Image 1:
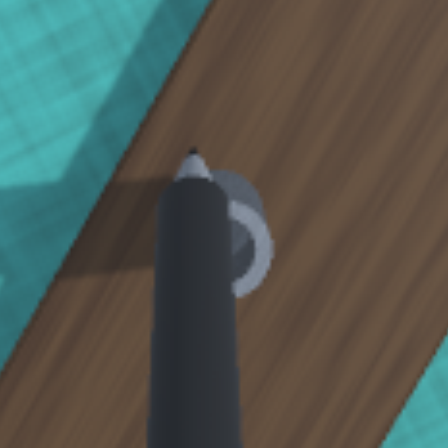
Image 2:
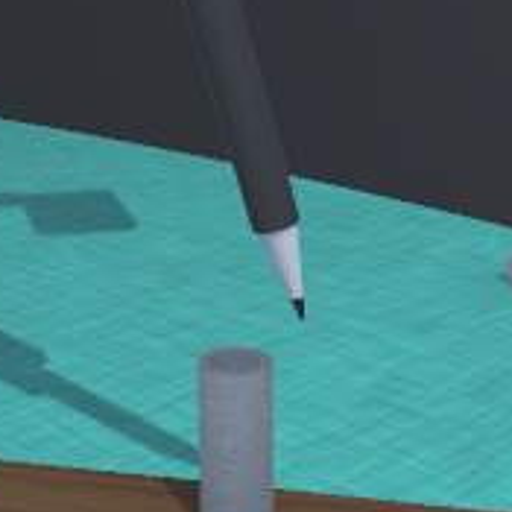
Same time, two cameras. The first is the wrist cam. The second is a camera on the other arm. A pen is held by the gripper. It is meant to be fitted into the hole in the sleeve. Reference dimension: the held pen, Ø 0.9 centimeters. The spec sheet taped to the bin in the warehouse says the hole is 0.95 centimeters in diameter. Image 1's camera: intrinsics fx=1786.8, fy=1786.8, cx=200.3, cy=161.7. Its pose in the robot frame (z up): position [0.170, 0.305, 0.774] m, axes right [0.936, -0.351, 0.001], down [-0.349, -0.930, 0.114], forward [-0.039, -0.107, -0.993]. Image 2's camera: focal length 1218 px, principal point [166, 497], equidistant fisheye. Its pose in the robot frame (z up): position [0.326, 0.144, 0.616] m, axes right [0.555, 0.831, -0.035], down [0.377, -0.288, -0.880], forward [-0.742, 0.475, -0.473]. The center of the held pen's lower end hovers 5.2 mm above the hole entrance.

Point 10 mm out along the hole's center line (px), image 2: [234, 309]
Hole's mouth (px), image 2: [235, 360]
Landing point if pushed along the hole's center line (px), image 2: [302, 345]
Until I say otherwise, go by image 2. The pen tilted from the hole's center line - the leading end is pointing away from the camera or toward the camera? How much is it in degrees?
Away, 5 degrees
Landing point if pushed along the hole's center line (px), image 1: [193, 146]
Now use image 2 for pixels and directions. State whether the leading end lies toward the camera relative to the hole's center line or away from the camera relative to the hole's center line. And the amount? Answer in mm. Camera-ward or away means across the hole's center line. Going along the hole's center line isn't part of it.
Away, 8 mm
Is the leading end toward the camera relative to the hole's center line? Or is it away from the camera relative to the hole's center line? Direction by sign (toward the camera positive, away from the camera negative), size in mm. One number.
-8
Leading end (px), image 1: [193, 150]
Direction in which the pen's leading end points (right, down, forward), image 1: [-0.01, -0.37, 0.93]
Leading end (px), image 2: [302, 319]
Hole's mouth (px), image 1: [221, 250]
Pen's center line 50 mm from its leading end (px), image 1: [194, 321]
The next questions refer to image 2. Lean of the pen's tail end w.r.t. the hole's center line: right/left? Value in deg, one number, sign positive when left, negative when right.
15
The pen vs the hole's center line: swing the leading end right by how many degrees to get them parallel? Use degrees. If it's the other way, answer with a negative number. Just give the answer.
-15
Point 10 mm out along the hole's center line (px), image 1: [222, 262]
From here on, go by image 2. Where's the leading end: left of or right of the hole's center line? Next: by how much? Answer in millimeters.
Right, 12 mm
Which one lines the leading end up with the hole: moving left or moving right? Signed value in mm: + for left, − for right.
12
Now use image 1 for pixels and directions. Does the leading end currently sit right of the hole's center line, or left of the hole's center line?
Left
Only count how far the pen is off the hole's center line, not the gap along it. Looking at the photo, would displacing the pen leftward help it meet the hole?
No
